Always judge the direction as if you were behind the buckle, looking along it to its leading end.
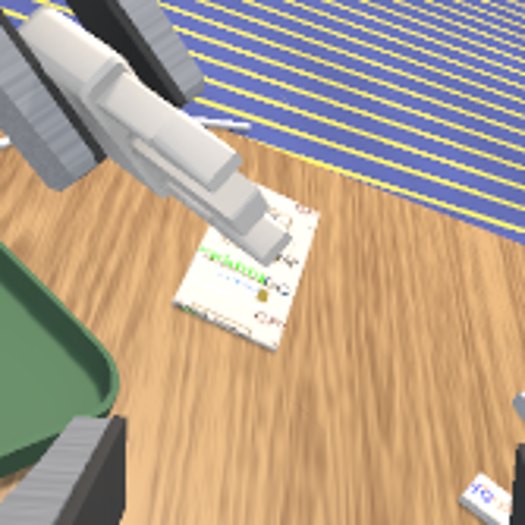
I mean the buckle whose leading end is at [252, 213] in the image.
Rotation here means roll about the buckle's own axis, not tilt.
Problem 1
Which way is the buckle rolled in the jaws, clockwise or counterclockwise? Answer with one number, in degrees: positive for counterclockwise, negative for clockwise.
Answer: -18.1

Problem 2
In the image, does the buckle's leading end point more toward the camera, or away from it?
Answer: toward

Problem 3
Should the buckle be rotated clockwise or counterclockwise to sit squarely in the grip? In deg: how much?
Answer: counterclockwise, 18.1°
